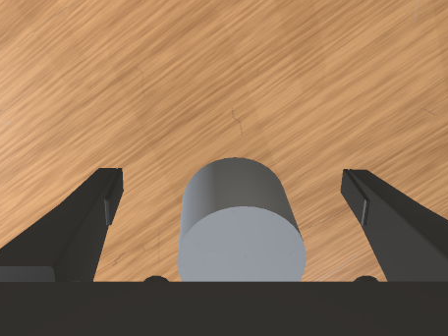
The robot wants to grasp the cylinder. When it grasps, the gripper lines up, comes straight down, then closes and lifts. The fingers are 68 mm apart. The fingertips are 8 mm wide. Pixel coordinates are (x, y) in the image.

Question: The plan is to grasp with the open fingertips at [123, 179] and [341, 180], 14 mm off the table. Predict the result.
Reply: It slips out as the fingers close.
